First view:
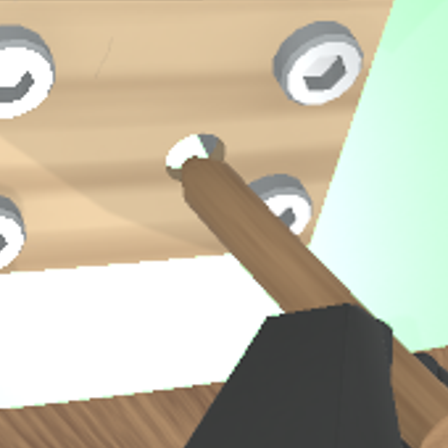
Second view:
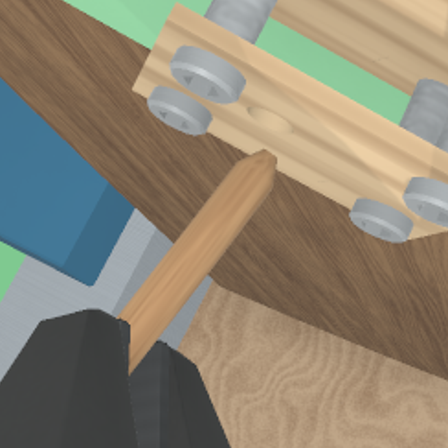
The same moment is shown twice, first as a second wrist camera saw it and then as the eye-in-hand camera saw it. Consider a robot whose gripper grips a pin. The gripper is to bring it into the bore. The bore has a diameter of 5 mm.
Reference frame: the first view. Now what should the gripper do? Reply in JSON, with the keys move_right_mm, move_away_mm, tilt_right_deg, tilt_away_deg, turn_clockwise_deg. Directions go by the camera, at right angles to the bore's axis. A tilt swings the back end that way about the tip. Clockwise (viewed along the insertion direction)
{"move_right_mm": 0.6, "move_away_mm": 2.2, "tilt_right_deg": -11, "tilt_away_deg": 0, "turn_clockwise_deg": 0}

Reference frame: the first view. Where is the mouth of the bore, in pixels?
x=195, y=158

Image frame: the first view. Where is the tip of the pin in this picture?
x=190, y=165

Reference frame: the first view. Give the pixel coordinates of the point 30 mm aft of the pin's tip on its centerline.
x=435, y=424

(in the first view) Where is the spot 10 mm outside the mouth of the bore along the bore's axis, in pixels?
x=241, y=247

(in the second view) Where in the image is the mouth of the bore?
x=270, y=120

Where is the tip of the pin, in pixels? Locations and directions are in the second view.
x=270, y=154

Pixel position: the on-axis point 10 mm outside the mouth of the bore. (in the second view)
x=223, y=212

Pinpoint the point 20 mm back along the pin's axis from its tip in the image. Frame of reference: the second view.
x=143, y=320

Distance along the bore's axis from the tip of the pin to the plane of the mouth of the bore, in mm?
2 mm

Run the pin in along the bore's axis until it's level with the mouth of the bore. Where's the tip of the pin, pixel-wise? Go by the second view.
x=281, y=132

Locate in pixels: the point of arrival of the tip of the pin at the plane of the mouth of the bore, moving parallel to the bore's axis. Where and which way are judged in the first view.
x=180, y=143

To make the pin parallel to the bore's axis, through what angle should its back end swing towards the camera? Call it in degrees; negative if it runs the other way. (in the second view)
5
